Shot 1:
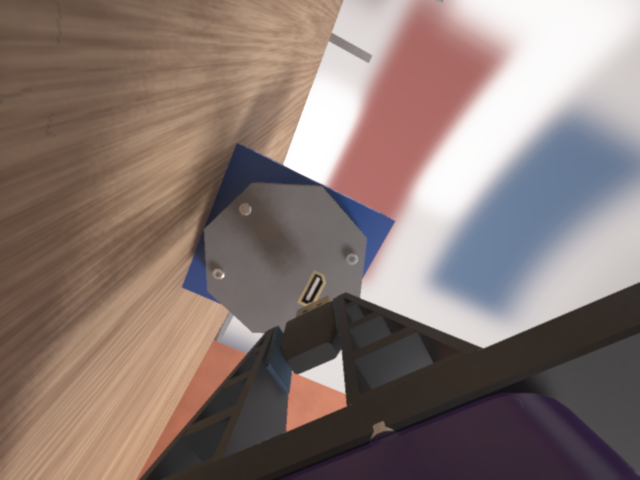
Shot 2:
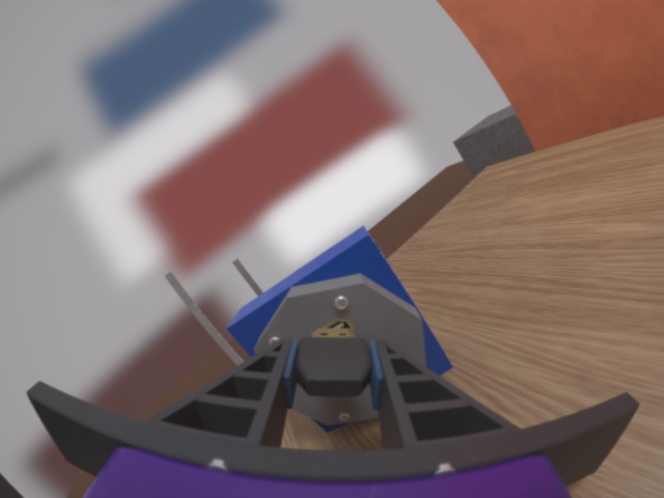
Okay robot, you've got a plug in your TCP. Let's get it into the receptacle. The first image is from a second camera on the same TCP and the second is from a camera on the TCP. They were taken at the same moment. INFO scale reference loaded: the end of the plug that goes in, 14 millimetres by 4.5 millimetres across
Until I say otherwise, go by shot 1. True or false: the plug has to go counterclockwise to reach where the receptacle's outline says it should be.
True.
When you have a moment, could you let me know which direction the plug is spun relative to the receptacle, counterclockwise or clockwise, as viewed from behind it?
Clockwise
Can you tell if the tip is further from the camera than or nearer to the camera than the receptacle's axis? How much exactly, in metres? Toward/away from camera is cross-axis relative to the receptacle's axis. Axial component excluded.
Further, 0.0036 m
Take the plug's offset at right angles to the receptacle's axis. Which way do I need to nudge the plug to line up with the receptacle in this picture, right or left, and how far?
Left, 1.0 mm
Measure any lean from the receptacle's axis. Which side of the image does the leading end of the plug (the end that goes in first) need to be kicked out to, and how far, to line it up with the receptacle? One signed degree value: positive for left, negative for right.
2°
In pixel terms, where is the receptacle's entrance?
(312, 289)
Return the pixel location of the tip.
(315, 306)
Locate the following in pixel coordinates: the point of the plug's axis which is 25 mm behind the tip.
(312, 350)
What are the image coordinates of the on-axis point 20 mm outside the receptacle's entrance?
(312, 316)
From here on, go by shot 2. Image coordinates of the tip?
(332, 333)
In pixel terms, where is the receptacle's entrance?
(330, 332)
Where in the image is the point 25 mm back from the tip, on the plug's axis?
(334, 380)
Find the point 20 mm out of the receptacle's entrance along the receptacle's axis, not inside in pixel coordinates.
(329, 363)
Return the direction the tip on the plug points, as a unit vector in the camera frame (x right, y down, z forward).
[-0.01, -0.25, 0.97]
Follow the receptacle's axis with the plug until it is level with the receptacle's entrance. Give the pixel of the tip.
(333, 323)
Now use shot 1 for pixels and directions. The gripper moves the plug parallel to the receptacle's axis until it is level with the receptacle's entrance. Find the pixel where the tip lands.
(315, 297)
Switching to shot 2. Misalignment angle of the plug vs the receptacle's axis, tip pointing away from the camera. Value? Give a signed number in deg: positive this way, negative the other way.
-1
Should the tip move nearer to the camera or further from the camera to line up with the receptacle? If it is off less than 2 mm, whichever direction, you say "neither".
Further
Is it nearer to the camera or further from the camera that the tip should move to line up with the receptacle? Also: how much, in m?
Further, 0.0037 m
